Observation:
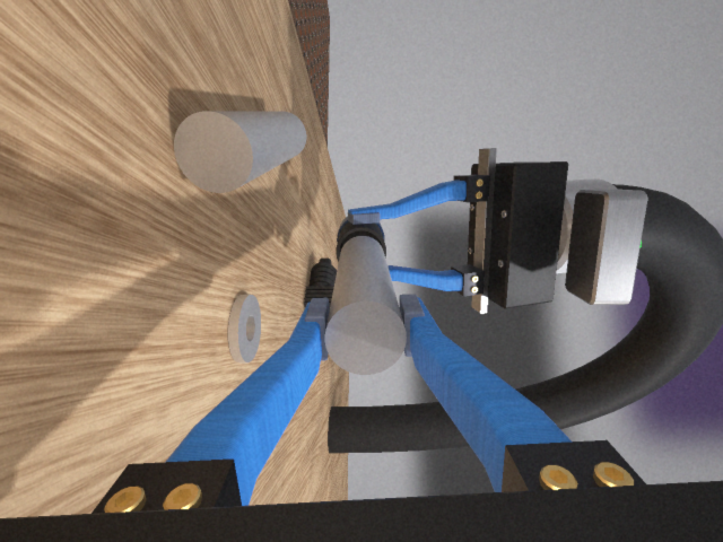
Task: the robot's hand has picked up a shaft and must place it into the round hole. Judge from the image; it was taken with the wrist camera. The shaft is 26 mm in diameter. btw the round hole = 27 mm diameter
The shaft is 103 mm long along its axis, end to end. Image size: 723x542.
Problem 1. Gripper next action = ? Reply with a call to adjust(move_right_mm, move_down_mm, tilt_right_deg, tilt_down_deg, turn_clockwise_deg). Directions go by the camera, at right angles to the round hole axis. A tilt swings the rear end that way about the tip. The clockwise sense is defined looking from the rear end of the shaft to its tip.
adjust(-0.5, -0.2, 0, 0, 0)
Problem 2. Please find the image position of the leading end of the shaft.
(362, 257)
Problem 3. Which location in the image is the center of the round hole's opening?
(361, 252)
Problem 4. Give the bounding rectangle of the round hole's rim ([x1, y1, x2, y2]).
[339, 230, 383, 273]
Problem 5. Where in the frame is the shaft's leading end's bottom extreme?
(362, 278)
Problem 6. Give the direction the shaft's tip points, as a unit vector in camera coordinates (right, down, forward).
[-0.03, -0.29, 0.96]
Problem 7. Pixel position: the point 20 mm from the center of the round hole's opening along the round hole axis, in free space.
(361, 260)
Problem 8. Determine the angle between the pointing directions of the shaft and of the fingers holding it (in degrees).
0 degrees
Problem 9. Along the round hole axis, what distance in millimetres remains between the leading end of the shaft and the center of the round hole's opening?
Can't tell exactly when looking along the axis: probably 0 to 23 mm. A look from the side would settle it.
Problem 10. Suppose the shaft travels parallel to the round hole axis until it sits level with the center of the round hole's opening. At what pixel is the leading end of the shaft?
(362, 252)
